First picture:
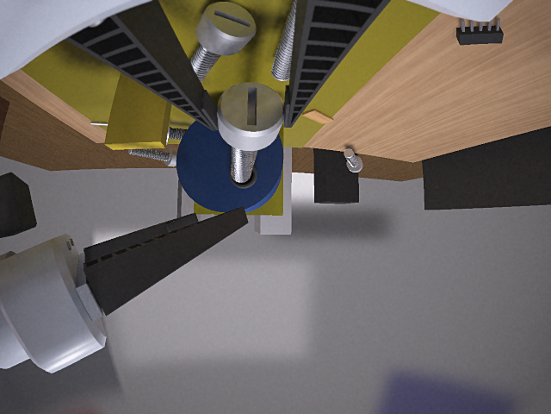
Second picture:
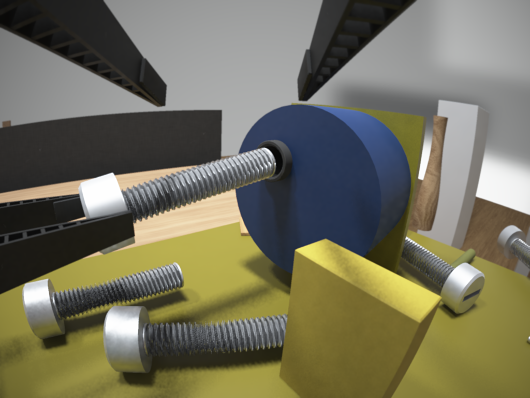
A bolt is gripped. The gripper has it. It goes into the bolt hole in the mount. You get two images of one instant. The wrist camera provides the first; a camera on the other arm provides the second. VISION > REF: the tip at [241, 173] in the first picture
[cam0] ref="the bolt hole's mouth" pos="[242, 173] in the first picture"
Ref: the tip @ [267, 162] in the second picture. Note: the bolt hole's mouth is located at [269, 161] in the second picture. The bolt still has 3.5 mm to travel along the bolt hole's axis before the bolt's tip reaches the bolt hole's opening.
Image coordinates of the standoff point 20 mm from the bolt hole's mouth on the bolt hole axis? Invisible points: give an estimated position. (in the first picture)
[239, 170]
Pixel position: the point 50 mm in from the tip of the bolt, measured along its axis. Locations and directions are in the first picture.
[244, 152]
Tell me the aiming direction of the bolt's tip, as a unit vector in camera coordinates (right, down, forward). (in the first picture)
[-0.19, 0.19, 0.96]
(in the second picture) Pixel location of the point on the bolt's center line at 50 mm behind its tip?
[196, 183]
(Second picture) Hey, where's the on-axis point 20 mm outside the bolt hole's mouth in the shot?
[247, 165]
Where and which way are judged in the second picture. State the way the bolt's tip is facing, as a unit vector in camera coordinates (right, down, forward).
[0.80, -0.30, 0.51]
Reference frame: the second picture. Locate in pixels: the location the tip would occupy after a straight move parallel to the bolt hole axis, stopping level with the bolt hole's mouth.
[270, 161]
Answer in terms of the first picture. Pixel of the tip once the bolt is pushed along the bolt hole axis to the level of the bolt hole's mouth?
[241, 174]
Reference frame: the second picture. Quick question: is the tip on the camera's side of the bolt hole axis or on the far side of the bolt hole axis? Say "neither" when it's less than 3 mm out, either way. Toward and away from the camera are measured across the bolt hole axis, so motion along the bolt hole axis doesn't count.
neither
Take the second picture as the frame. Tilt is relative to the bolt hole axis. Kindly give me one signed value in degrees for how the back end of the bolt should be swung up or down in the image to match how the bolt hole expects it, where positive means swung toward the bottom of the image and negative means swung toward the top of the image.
-6°
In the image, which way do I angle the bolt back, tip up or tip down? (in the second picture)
Tip down
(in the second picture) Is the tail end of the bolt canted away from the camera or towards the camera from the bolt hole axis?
Away
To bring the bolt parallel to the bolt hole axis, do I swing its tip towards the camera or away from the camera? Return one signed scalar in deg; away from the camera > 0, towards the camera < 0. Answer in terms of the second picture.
+13
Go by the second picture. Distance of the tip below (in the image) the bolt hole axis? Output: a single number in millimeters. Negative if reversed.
+0.2
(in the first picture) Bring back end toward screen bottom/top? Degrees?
Toward screen bottom, 9°
